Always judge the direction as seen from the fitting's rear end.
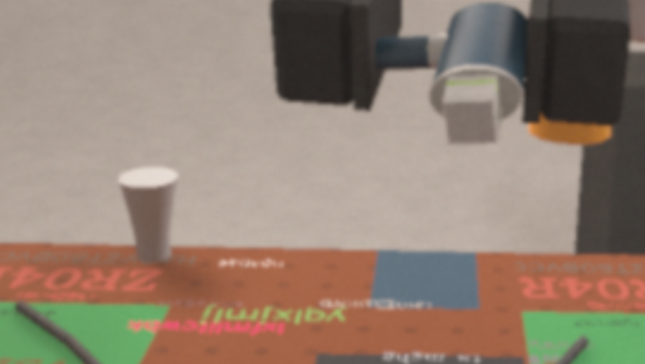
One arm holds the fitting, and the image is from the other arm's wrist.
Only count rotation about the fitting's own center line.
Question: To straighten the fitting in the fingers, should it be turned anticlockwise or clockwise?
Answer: anticlockwise
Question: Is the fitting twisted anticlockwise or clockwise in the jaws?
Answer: clockwise
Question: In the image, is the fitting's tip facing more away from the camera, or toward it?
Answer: toward
